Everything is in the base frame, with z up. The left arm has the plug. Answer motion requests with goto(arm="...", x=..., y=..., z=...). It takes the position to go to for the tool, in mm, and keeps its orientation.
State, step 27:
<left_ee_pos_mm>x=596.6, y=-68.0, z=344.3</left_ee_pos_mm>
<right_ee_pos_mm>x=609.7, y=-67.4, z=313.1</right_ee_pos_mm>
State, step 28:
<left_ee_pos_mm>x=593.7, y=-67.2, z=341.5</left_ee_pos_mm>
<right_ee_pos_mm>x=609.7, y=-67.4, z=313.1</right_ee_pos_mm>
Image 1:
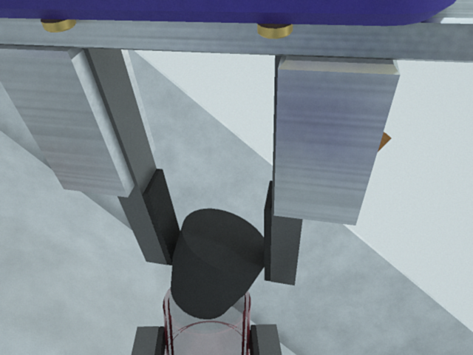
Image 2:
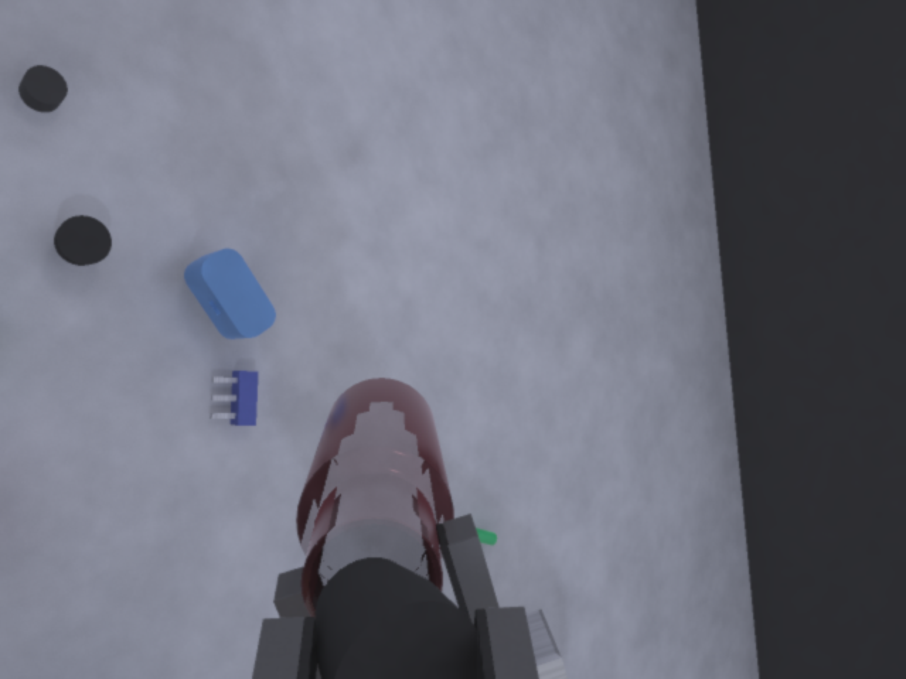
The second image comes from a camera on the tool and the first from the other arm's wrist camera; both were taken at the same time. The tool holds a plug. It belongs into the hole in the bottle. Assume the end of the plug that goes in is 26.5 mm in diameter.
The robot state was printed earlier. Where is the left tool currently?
x=593.7, y=-67.2, z=341.5

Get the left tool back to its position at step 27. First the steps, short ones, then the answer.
Now at x=593.7, y=-67.2, z=341.5
Move by x=2.9, y=-0.8, z=2.8
x: 593.7 + 2.9 = 596.6
y: -67.2 - 0.8 = -68.0
z: 341.5 + 2.8 = 344.3
Answer: goto(arm="left", x=596.6, y=-68.0, z=344.3)
